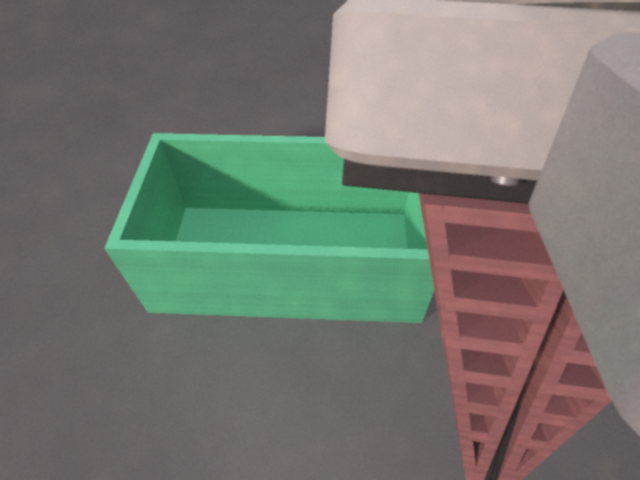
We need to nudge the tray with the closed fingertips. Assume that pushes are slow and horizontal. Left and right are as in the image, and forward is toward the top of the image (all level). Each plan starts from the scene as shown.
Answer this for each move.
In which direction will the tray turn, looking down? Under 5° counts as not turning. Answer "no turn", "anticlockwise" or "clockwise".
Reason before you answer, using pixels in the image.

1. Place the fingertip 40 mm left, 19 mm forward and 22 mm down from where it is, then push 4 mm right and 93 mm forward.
Center of mass: [286, 233]
Path: [341, 419] to [345, 216]
Looking along the push, its line passes 26 mm right of the center of mass.
Pushing on the right turns it counterclockwise.
Answer: anticlockwise

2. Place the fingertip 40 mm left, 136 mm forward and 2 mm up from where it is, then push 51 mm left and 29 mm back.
Center of mass: [286, 233]
Path: [334, 143] to [215, 190]
Looking along the push, its line passes 26 mm right of the center of mass.
Pushing on the right turns it counterclockwise.
Answer: anticlockwise
